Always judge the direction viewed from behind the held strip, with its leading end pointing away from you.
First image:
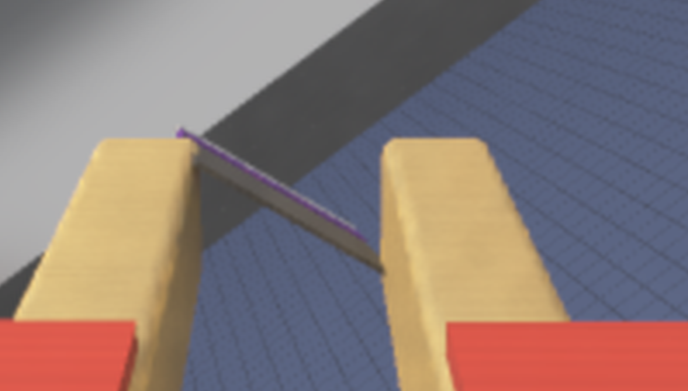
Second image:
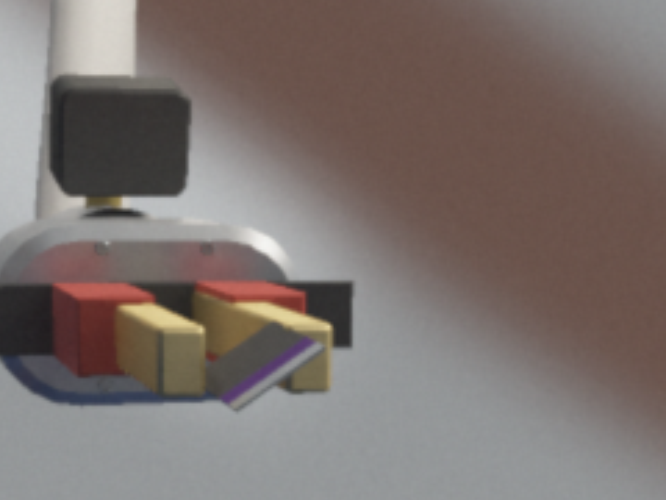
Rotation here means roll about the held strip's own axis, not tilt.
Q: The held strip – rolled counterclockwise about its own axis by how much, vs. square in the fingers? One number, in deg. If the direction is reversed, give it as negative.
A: -31
